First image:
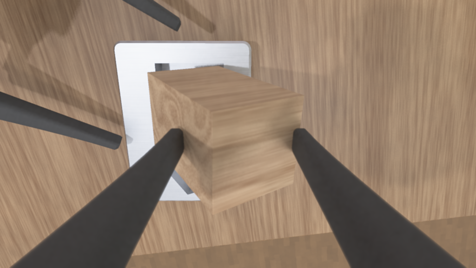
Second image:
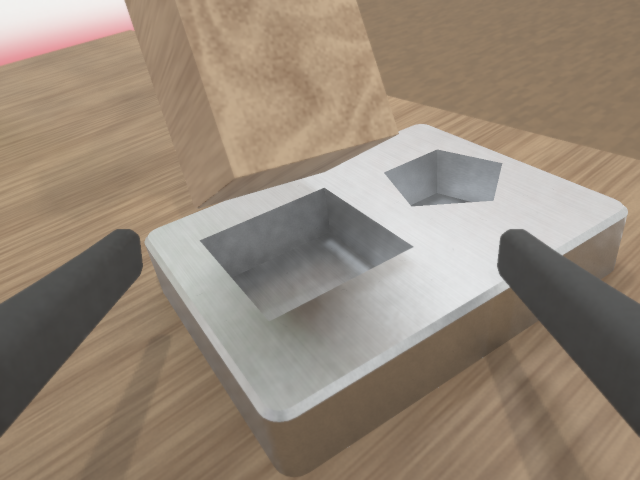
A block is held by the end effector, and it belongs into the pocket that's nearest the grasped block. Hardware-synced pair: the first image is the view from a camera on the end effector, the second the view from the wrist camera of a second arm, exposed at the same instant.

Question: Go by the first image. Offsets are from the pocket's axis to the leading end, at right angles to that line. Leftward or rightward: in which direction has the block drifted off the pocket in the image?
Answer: Rightward

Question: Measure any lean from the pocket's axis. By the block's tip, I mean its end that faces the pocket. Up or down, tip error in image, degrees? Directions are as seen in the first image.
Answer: Up 5°

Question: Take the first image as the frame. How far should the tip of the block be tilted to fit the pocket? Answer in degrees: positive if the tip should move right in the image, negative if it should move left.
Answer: +33°

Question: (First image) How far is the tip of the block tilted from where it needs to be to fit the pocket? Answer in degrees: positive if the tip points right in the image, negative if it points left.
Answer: -33°

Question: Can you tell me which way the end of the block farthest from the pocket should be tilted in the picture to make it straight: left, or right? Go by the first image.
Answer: Left
